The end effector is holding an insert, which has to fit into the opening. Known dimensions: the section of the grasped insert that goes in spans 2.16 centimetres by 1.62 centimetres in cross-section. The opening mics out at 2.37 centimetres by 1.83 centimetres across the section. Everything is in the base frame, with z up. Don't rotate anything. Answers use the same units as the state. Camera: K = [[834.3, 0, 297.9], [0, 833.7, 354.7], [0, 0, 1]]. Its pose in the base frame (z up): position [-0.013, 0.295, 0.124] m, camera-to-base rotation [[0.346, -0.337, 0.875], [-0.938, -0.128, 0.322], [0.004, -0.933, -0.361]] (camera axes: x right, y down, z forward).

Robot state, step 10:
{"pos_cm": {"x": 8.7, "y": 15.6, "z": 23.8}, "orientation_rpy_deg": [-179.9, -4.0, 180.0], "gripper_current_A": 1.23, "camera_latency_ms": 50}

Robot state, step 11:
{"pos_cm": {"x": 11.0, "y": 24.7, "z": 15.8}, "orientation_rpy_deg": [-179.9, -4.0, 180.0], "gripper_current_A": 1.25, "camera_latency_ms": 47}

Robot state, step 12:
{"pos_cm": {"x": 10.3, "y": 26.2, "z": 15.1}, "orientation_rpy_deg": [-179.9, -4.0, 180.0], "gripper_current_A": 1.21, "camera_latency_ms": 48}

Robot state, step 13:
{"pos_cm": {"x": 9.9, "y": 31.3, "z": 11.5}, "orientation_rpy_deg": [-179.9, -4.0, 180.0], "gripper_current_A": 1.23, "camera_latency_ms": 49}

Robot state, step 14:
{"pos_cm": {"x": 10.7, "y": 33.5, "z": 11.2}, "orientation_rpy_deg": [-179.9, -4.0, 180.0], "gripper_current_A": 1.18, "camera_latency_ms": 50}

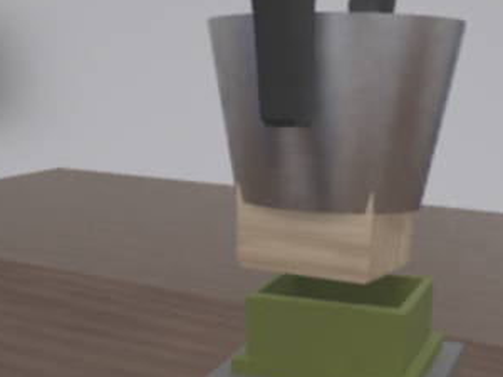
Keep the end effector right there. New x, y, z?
{"x": 10.7, "y": 33.5, "z": 11.2}

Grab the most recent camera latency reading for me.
50 ms

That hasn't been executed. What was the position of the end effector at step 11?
{"x": 11.0, "y": 24.7, "z": 15.8}

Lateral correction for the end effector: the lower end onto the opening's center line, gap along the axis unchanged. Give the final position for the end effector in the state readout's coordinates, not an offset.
{"x": 11.7, "y": 33.5, "z": 11.2}
